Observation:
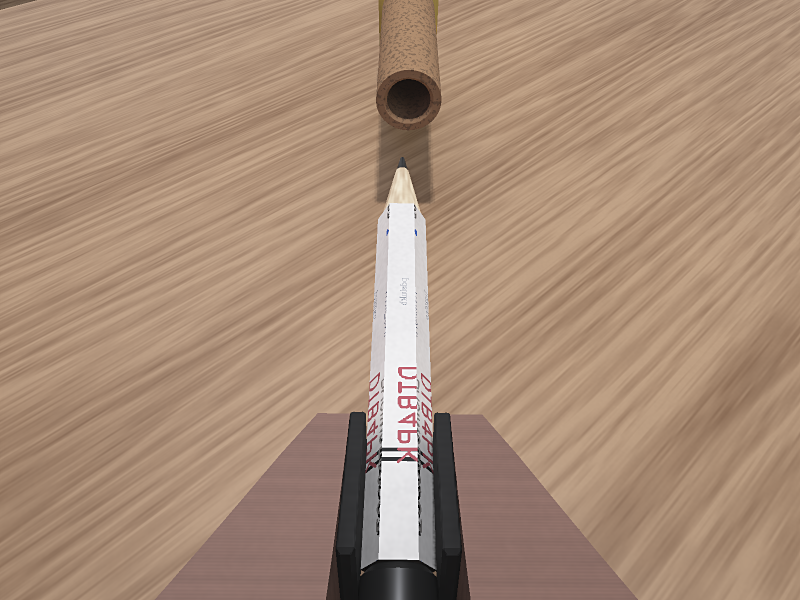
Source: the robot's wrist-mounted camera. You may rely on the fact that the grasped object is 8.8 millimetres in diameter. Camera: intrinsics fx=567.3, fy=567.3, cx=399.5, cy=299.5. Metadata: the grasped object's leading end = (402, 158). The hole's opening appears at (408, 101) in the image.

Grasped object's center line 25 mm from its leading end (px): (401, 240)
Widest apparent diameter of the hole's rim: 43 px
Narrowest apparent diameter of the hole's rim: 40 px
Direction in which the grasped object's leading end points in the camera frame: [0.01, -0.75, 0.66]
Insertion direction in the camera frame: [0.01, -0.75, 0.66]
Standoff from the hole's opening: 22.7 mm
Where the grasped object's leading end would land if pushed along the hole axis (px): (402, 101)
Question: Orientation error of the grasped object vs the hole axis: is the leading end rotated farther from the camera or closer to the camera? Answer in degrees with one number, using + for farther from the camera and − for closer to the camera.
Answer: 0
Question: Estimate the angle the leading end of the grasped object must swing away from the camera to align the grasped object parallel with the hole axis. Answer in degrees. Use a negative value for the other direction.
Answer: 0
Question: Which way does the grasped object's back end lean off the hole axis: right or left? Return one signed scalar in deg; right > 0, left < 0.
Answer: 0
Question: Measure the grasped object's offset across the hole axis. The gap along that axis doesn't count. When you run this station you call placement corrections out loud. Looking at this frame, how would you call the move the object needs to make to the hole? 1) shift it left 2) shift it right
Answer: 2
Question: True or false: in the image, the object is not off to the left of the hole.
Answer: False
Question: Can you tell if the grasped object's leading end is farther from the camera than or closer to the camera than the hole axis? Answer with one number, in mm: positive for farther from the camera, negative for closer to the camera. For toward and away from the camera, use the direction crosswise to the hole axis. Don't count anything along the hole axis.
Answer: 0.1
